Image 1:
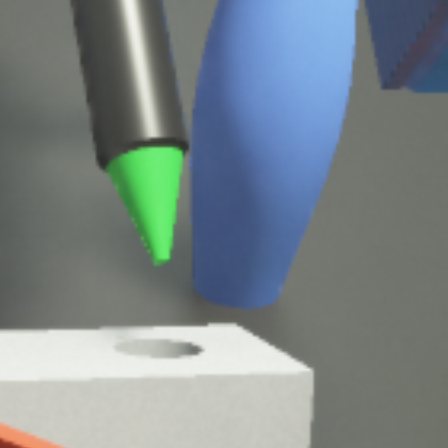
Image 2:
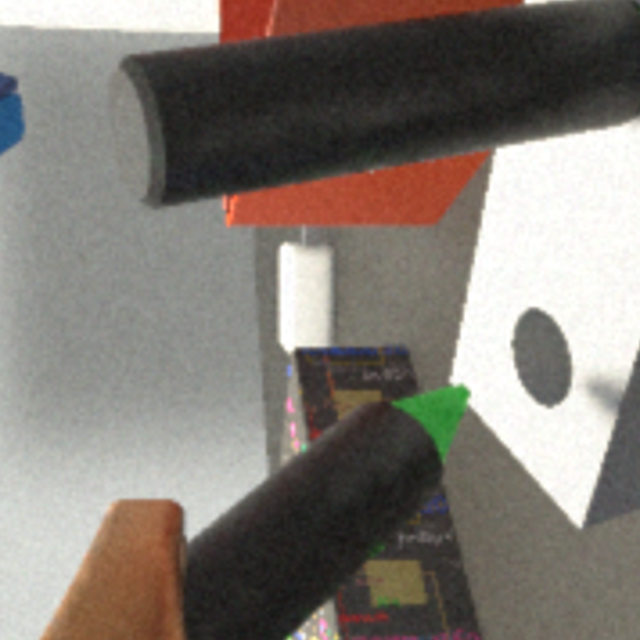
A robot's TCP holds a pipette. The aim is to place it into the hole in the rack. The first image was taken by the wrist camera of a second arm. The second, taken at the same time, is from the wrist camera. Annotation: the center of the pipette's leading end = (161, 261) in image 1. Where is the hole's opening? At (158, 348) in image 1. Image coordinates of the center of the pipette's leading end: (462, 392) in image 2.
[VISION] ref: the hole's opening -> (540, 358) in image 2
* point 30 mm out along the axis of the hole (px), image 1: (167, 136)
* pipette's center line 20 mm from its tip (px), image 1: (138, 130)
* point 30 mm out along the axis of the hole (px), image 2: (321, 413)
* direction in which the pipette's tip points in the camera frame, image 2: [0.60, -0.45, 0.66]
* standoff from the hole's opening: 12.2 mm
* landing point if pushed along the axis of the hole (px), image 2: (549, 369)
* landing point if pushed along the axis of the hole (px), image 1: (157, 345)
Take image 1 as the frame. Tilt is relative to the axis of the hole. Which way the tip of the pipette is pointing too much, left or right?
It points too much to the right.
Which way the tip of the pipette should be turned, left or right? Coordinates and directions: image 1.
It should be turned to the left.
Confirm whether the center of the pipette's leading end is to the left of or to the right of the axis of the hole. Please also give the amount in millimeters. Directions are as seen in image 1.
0.1 mm left
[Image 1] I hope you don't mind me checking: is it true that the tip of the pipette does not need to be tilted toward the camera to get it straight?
Yes
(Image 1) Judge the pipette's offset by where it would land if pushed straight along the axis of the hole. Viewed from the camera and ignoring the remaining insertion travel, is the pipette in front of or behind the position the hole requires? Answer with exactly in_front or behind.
behind
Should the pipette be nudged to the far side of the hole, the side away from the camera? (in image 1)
No
